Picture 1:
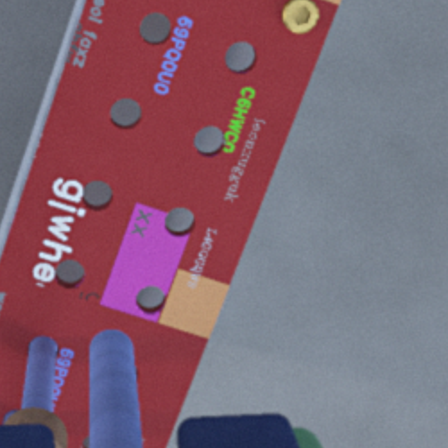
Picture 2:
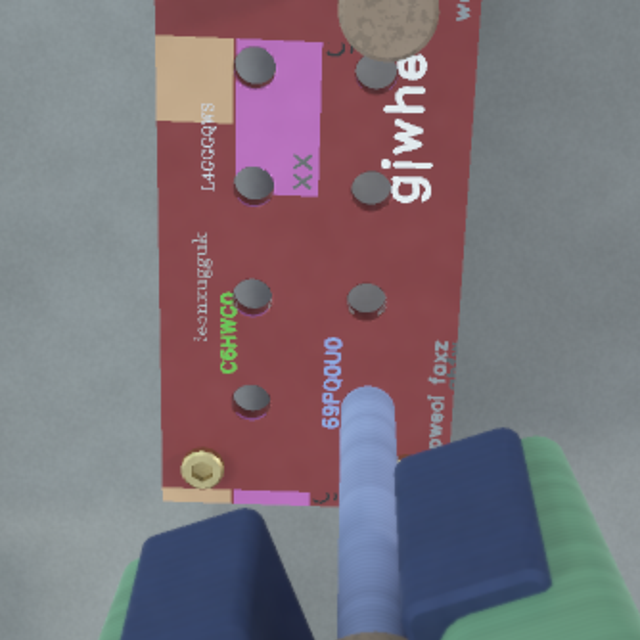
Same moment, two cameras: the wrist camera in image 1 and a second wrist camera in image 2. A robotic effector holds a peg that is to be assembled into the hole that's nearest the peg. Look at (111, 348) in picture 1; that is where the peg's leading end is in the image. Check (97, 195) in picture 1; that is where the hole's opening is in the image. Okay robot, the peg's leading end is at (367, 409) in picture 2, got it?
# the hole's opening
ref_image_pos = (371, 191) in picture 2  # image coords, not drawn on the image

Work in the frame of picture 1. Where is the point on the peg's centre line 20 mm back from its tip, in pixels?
(115, 436)

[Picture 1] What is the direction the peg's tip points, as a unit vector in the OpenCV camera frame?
[0.00, -0.25, 0.97]

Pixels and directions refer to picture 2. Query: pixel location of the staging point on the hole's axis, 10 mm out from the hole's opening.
(372, 216)

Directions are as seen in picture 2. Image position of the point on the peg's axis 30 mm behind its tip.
(370, 579)

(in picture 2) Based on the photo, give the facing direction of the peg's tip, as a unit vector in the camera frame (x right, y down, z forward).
[-0.02, -0.44, 0.90]

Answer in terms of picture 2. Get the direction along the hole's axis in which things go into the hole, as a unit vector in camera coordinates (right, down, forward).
[-0.02, -0.44, 0.90]

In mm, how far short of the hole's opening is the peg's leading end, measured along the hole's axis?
64.2 mm

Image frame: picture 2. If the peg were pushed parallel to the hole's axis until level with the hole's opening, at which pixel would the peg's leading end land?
(363, 197)

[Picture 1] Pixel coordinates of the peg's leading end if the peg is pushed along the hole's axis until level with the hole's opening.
(104, 193)

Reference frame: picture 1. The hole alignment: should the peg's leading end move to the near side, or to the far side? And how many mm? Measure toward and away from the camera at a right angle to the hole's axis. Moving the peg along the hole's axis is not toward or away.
far side, 0.3 mm

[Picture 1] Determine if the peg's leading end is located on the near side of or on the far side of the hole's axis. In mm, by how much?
near side, 0.3 mm

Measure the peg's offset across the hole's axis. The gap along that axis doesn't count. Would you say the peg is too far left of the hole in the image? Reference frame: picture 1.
No

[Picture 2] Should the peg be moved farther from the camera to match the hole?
No
